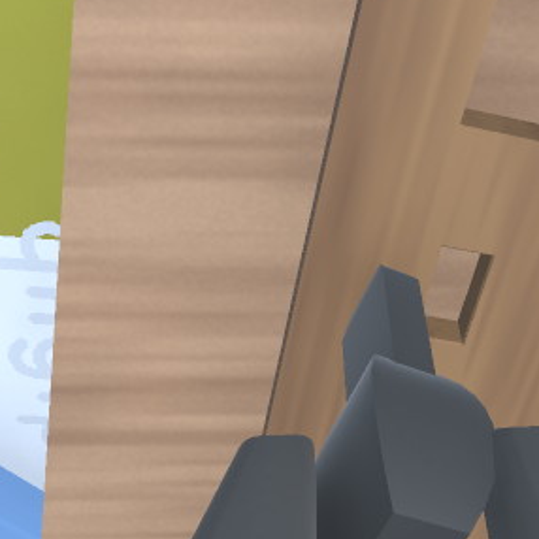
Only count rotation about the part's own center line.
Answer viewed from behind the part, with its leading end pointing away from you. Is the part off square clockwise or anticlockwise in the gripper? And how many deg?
clockwise, 25.4°
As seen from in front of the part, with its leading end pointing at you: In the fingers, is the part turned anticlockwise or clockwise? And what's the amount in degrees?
anticlockwise, 25.4°
